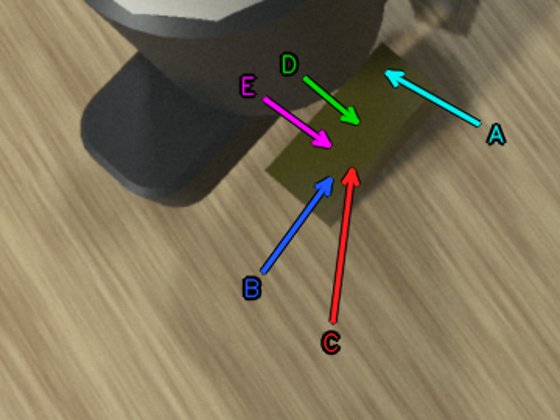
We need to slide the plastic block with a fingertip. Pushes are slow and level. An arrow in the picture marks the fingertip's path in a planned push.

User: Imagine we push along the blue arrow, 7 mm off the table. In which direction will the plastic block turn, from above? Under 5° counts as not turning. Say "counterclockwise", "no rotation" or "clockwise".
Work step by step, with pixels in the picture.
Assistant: The push goes from (263, 271) to (329, 180).
In the picture, it goes mostly up.
The center of mass is at (355, 137). Projected to the push's height, it's at (357, 142).
The push's line passes through the center of mass.
Pushing up, through the center of mass, slides it with almost no turn.
Answer: no rotation
